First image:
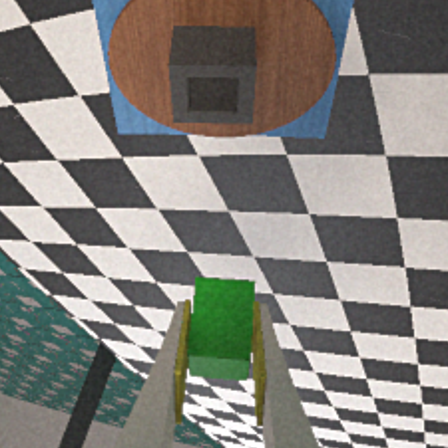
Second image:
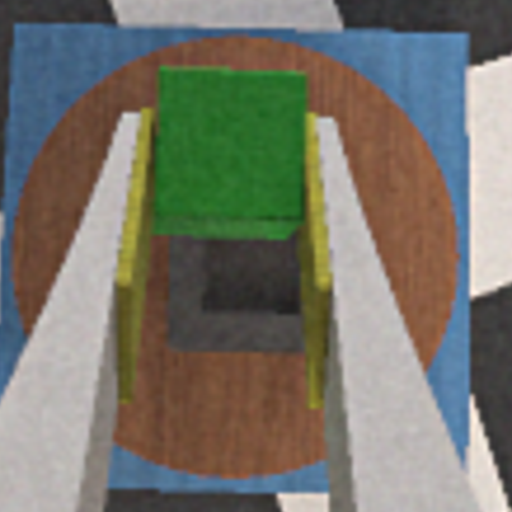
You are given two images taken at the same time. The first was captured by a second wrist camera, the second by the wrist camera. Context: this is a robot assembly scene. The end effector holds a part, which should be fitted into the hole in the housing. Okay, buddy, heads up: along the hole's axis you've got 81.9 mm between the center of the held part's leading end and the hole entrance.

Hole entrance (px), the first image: (212, 95)
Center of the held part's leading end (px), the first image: (225, 291)
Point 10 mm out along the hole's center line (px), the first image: (211, 114)
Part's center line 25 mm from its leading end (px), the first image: (218, 365)
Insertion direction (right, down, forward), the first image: [0.04, -0.88, 0.48]
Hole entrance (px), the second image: (252, 264)
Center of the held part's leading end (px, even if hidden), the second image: (220, 171)
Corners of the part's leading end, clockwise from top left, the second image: (160, 107), (284, 112), (281, 236), (155, 232)
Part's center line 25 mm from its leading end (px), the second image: (231, 144)
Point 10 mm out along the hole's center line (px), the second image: (253, 258)
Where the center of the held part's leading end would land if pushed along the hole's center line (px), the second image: (220, 245)
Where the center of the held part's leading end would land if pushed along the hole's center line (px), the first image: (228, 102)
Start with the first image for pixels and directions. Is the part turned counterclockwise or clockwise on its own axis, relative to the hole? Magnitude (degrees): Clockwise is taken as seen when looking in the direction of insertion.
0°
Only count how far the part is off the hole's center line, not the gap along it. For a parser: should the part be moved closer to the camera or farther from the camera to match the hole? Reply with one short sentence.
It should be moved closer to the camera.
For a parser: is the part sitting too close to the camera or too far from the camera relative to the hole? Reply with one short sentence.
It is too far from the camera.
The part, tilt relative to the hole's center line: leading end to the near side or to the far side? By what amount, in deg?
Far side, 3°
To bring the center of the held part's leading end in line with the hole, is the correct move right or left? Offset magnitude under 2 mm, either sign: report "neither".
Left
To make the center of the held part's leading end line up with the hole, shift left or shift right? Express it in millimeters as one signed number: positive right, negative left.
-6.4
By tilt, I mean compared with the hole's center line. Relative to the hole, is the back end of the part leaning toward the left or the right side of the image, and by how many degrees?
Toward the left side, 3 degrees
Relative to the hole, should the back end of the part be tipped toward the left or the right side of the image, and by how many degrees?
Toward the right side, 3 degrees
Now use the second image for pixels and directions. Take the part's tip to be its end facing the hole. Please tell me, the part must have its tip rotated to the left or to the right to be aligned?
To the right.
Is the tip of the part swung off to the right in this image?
No.
